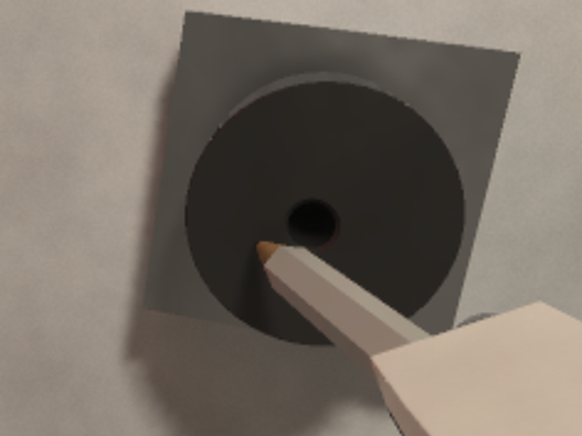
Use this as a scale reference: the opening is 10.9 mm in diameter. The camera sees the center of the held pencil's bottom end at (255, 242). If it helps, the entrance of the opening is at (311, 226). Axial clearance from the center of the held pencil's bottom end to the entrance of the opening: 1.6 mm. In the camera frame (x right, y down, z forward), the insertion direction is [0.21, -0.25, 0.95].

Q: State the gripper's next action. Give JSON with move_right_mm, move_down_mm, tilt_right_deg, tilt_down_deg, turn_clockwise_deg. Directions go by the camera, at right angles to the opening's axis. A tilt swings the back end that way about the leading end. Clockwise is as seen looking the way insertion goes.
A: {"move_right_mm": 12.5, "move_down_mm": -4.0, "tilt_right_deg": -19, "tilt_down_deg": 1, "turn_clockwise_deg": 0}
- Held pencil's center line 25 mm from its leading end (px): (290, 269)
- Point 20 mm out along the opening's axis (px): (313, 247)
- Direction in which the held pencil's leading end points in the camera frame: [-0.11, -0.23, 0.97]
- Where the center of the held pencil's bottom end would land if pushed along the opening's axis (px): (256, 240)
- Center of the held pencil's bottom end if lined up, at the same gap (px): (311, 228)
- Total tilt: 19 deg
